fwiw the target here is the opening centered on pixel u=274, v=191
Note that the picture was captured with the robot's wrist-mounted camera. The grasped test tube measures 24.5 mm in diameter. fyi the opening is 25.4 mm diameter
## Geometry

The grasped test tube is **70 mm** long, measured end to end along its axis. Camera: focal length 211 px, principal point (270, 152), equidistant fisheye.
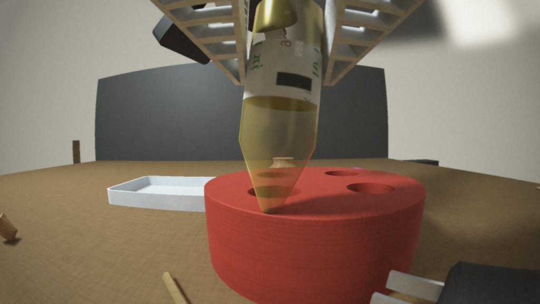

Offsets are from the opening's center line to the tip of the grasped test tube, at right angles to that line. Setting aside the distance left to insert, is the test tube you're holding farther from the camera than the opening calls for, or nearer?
Nearer

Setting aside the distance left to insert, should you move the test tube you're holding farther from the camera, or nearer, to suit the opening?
Farther

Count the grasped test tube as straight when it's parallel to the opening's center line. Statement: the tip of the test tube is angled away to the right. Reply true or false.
false

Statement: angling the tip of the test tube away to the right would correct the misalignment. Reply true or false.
true

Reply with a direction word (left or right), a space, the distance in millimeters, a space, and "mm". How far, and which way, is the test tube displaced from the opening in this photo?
left 1.8 mm

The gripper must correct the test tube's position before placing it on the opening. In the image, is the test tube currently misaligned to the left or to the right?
To the left
